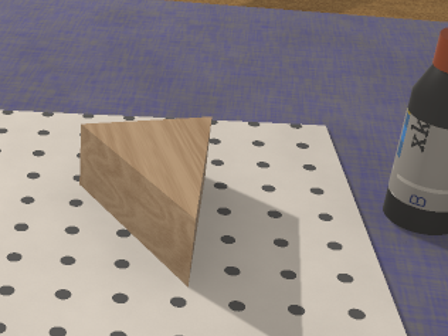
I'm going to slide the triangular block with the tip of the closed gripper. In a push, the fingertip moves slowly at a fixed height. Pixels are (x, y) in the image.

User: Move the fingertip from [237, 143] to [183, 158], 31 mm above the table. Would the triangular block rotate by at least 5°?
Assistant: Yes.
